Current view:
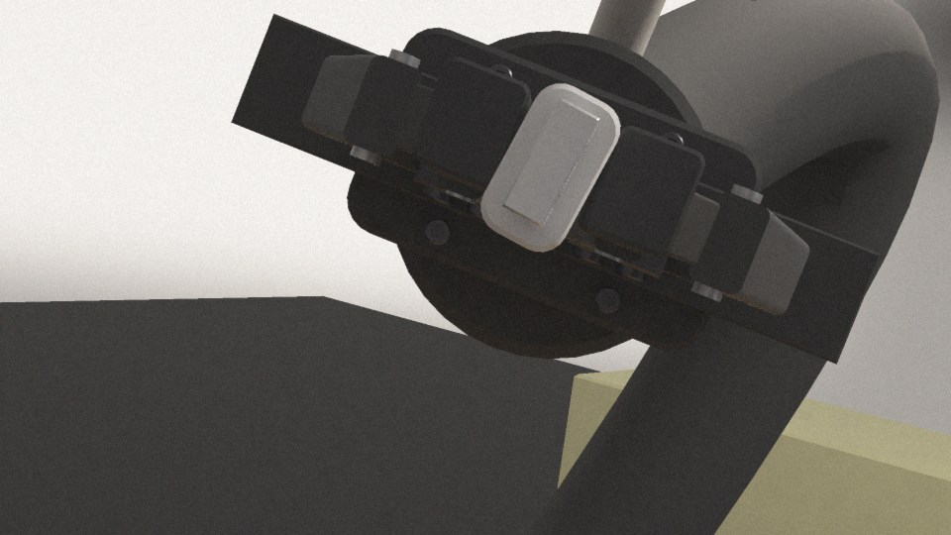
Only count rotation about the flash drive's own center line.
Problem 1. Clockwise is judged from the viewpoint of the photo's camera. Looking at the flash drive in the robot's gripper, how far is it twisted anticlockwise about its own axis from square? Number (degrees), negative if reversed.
-6.8
